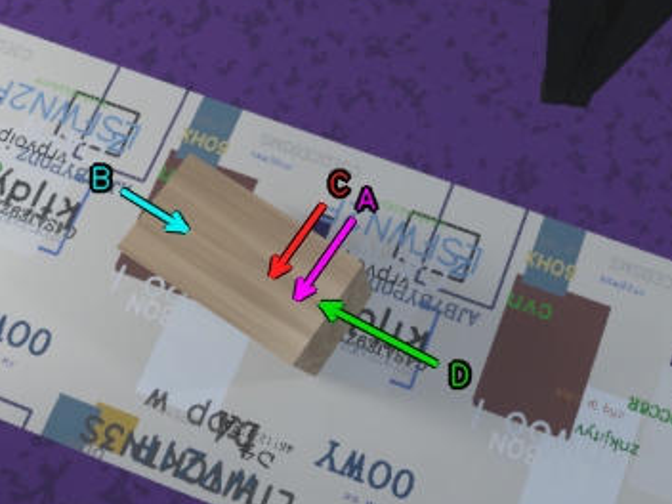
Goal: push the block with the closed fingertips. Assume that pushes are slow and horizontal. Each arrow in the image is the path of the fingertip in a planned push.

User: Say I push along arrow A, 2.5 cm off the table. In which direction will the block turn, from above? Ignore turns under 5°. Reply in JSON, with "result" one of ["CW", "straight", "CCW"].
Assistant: {"result": "CW"}
